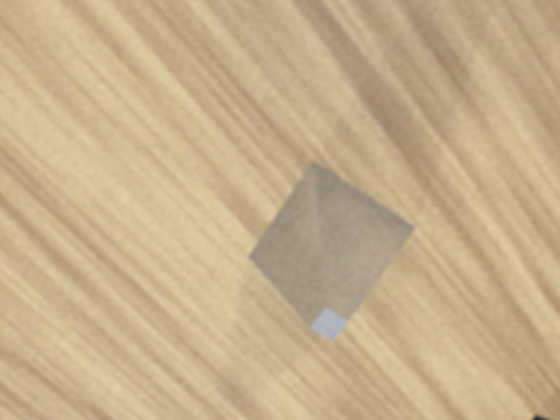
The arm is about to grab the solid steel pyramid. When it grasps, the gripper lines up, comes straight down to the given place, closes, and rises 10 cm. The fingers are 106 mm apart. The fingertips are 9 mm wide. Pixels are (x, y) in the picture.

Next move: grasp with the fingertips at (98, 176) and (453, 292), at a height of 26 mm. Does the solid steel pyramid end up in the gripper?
Yes.
